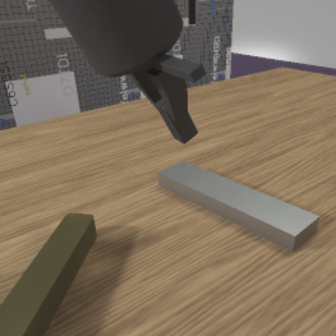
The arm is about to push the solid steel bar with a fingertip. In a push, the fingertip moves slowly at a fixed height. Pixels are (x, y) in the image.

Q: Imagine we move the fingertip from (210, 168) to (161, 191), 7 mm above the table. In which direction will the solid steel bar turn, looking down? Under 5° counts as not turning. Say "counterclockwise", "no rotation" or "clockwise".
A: counterclockwise
